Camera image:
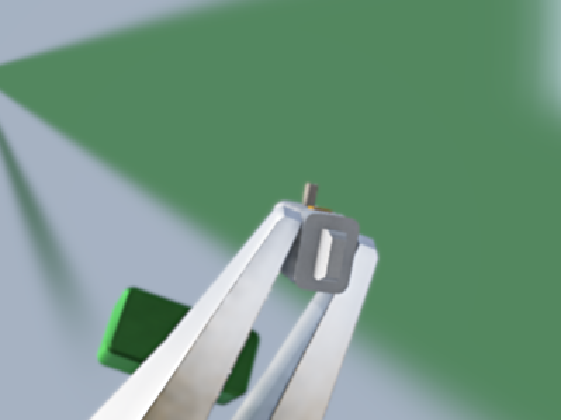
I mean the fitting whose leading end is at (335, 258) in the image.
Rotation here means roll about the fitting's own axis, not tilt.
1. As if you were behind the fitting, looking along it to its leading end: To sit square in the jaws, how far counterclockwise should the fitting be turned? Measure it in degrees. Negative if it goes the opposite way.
11
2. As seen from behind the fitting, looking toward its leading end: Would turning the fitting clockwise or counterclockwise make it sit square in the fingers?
Counterclockwise
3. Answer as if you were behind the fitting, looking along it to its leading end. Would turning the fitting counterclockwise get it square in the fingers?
Yes
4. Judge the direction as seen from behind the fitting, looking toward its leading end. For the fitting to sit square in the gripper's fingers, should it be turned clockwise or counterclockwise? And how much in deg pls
11° counterclockwise
